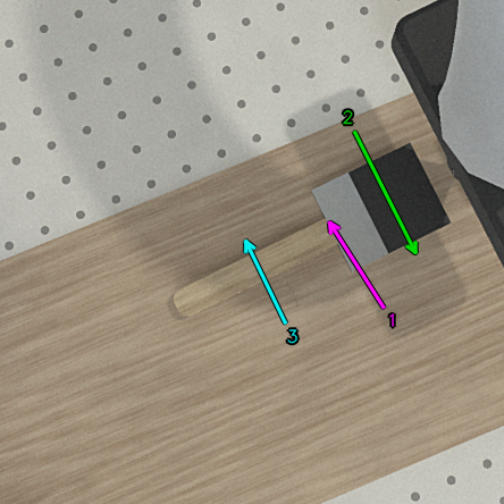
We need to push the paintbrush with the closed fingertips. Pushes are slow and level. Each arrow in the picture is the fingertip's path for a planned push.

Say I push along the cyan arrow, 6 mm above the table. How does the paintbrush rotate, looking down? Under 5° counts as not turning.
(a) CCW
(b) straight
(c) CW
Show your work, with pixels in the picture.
The push goes from (285, 322) to (246, 241).
In the picture, it goes mostly up.
The center of mass is at (335, 229).
The push's line passes left of the center of mass.
Pushing up, left of the center of mass, turns it clockwise.
Answer: c
